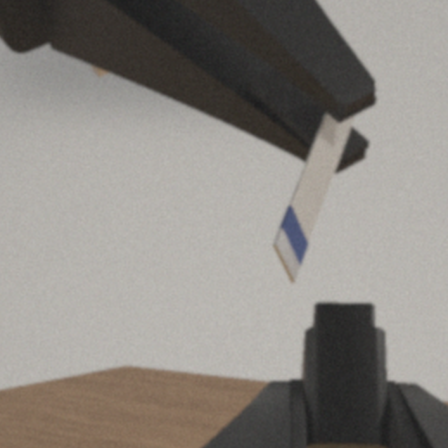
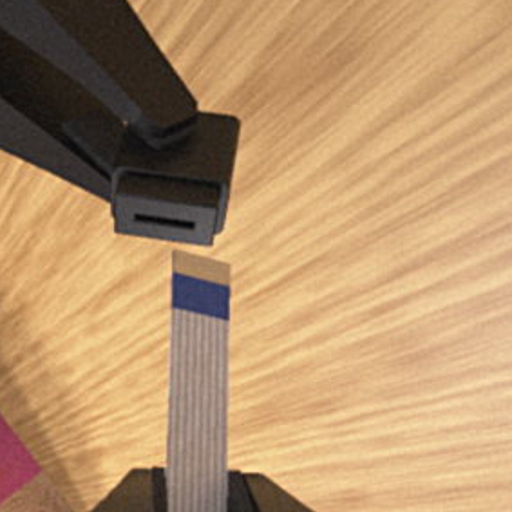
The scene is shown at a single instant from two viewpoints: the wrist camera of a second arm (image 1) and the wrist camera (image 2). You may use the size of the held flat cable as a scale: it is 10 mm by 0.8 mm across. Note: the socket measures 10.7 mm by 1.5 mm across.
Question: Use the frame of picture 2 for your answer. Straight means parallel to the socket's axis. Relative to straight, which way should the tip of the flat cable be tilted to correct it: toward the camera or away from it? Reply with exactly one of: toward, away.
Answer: away

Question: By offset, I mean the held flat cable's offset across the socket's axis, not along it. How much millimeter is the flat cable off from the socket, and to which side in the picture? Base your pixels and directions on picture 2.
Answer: 7 mm to the right

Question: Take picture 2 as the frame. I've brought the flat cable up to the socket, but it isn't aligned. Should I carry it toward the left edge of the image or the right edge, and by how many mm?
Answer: The left edge, 7 mm

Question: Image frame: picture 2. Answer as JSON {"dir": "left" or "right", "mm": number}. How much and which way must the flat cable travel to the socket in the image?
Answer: {"dir": "left", "mm": 7}

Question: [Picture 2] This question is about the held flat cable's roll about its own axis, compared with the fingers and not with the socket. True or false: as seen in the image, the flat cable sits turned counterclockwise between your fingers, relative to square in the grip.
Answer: False

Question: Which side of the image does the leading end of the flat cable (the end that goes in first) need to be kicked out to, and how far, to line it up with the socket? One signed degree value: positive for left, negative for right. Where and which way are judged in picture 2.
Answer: -9°

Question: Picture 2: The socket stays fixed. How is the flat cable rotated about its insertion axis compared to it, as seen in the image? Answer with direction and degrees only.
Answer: clockwise 23 degrees

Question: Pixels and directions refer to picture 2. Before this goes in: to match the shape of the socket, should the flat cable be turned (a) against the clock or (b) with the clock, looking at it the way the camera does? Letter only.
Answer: a

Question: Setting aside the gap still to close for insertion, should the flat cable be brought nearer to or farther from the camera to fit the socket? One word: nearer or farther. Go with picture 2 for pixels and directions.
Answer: farther

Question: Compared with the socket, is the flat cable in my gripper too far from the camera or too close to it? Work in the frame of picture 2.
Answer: It's too close to the camera.

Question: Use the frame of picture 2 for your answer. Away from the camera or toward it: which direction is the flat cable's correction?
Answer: Away from the camera.
